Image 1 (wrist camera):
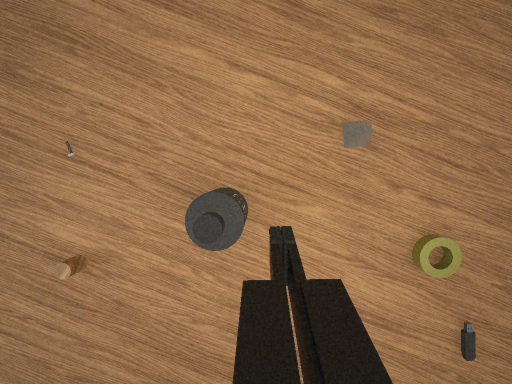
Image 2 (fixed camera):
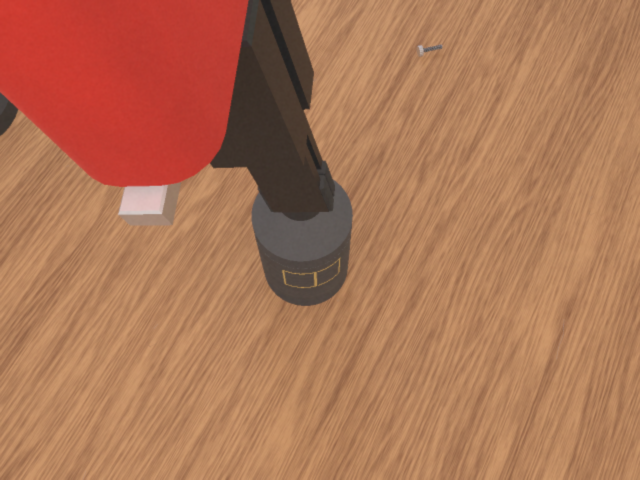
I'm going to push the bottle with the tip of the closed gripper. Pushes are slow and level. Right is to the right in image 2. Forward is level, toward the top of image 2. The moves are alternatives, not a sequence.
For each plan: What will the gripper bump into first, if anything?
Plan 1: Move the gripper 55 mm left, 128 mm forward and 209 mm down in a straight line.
The bottle
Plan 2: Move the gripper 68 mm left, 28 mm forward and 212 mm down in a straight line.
Nothing
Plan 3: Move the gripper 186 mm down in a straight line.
Nothing
